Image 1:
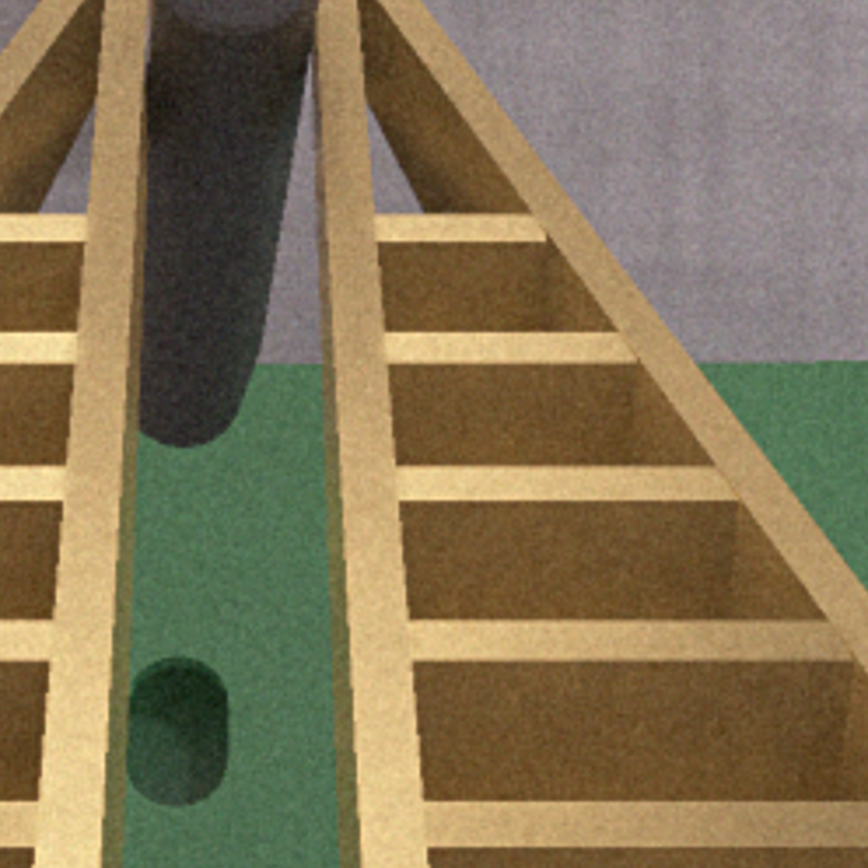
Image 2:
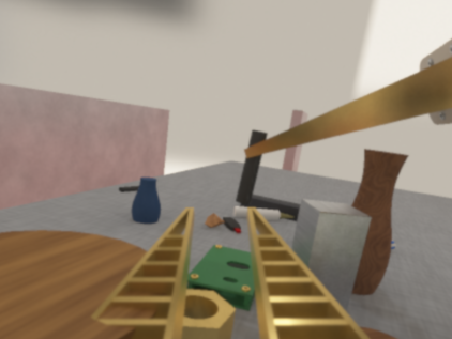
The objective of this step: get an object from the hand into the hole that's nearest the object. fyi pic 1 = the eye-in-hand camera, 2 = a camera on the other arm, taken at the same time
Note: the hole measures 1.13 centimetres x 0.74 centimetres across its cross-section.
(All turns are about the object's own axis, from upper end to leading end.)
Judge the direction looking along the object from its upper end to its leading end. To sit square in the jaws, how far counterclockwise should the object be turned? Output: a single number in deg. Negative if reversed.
+18
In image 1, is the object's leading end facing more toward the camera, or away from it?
Away
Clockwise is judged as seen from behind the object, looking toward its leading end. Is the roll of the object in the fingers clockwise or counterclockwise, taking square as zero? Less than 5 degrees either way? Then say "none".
Clockwise
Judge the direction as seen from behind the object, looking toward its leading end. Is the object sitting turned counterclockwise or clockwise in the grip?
Clockwise
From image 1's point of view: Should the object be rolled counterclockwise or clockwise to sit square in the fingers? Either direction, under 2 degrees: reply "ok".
Counterclockwise
